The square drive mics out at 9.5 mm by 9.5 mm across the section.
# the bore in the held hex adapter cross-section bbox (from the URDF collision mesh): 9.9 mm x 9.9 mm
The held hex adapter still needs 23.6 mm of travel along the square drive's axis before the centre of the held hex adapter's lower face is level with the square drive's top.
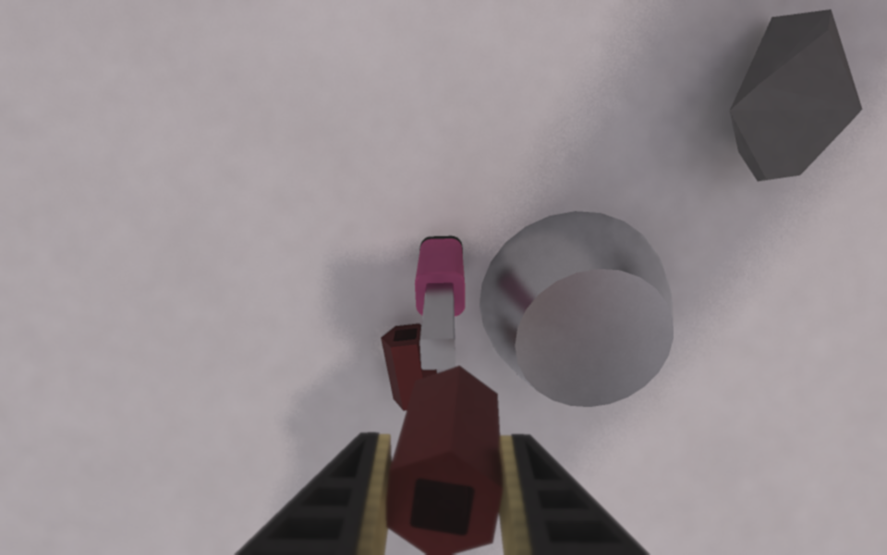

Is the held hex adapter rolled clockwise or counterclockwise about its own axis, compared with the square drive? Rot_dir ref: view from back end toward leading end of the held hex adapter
clockwise
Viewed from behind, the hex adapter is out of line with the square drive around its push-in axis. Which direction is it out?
Clockwise
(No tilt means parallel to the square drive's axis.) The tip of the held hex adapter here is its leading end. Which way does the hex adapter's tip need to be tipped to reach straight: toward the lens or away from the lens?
Toward the lens, by 7.2°.
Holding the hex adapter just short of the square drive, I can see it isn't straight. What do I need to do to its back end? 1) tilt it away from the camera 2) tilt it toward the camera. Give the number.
1
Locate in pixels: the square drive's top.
[438, 354]
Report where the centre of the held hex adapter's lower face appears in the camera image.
[453, 407]
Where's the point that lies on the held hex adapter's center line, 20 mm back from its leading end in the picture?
[447, 461]
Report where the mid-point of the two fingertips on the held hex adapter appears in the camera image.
[444, 463]
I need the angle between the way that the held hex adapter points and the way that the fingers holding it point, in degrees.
8.3°
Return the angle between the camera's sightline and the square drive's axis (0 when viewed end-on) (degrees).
31.1°
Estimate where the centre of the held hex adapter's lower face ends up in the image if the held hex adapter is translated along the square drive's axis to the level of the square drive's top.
[452, 354]
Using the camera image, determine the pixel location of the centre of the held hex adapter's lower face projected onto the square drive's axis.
[436, 408]
